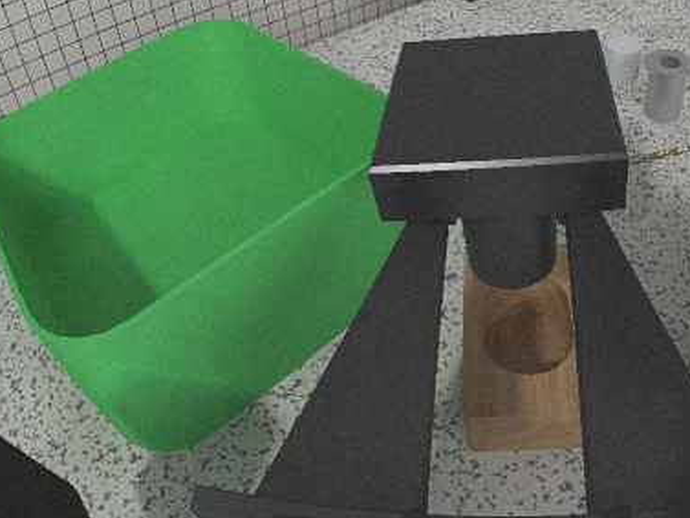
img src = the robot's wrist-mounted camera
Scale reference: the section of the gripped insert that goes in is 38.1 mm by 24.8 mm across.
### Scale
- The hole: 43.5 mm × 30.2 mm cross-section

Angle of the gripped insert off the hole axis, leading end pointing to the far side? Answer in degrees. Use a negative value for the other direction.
2
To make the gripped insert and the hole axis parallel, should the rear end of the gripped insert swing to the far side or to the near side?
far side
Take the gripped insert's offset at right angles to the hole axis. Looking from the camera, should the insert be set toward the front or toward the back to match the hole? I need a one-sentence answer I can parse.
It should be set toward the back.
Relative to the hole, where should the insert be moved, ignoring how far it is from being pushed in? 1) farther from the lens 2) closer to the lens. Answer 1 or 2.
1
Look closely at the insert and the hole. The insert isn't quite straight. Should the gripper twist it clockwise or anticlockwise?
anticlockwise
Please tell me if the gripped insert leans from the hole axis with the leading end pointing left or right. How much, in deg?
4° right
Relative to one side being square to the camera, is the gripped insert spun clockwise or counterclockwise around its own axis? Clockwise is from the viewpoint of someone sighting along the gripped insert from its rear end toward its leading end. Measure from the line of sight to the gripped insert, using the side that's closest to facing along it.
clockwise
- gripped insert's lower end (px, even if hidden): (512, 239)
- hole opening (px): (527, 320)
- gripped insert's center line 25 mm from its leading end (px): (506, 175)
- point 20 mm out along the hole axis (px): (528, 283)
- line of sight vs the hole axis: 36°
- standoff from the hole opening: 43.3 mm
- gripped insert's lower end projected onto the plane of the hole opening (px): (512, 327)
